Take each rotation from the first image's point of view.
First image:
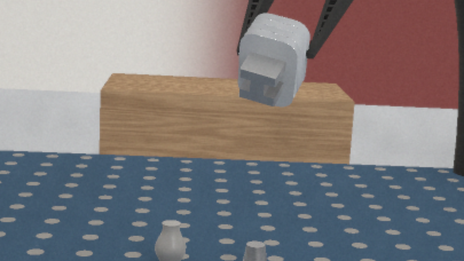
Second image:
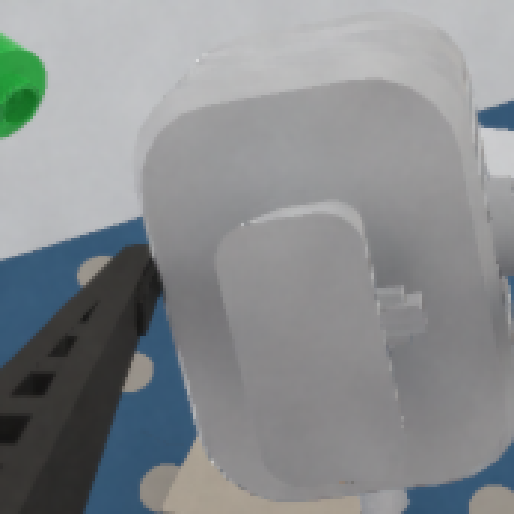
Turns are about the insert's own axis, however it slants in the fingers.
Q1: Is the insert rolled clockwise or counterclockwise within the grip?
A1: clockwise

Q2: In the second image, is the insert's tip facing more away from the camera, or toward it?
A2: away

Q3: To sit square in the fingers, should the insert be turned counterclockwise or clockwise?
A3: counterclockwise
